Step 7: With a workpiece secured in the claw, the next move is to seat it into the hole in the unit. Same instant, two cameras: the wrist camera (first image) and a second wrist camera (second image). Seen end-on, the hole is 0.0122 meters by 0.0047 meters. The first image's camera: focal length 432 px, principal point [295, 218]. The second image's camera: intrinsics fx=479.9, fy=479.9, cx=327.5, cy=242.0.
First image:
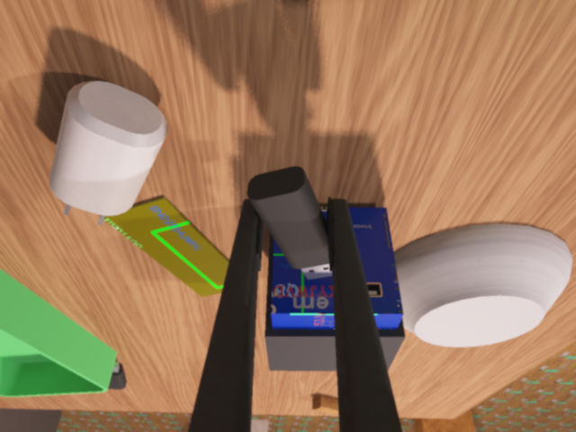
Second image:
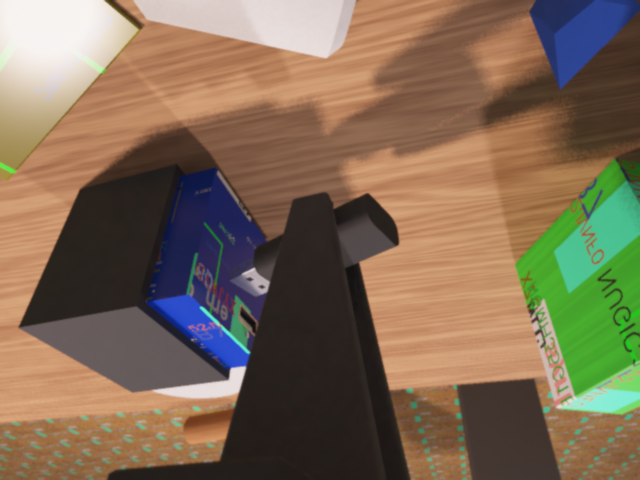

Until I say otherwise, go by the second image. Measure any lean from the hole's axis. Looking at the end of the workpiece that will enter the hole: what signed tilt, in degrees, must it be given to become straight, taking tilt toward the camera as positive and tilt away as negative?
15°

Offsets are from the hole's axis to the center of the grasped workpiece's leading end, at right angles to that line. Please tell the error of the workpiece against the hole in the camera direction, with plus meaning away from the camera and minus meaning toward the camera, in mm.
-10 mm

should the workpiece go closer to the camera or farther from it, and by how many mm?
farther from the camera, 10 mm

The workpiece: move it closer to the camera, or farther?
Farther

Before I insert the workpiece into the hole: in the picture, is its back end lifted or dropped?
Lifted

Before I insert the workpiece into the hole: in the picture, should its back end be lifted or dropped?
Dropped

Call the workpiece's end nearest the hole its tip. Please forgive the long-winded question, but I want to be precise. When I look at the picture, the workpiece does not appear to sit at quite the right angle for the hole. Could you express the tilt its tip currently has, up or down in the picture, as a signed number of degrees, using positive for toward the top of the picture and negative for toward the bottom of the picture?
-10°

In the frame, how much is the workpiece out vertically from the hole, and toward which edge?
12 mm, toward the top edge

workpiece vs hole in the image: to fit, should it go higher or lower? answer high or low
low

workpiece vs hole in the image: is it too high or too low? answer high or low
high
